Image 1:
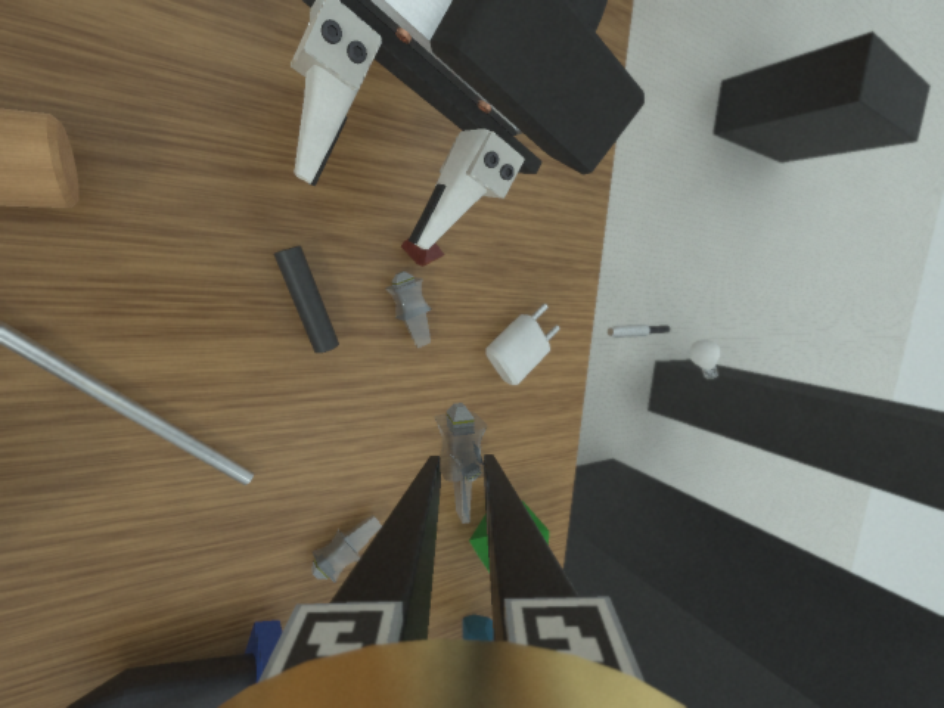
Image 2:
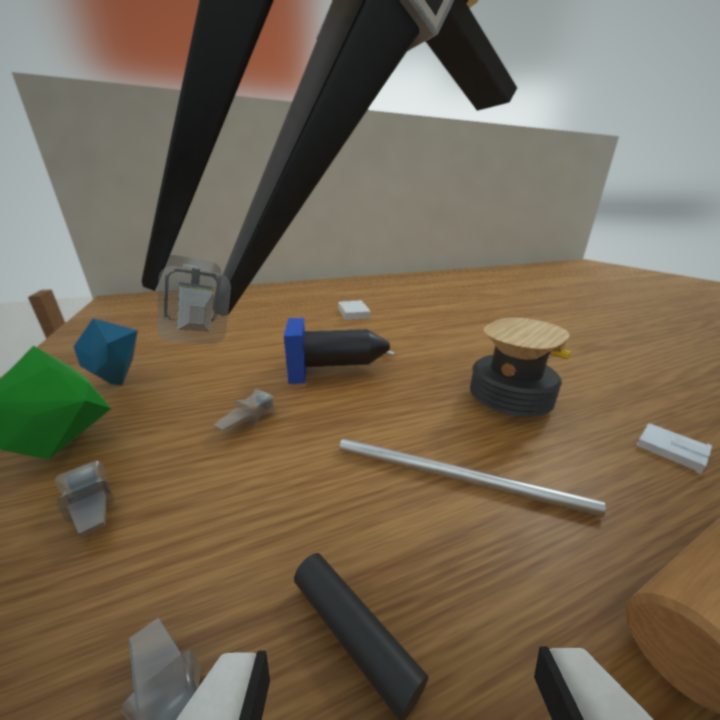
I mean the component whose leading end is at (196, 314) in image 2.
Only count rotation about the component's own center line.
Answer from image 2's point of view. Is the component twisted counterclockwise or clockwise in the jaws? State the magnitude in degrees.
counterclockwise, 16°
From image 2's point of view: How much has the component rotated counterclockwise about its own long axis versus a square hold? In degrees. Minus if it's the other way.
16
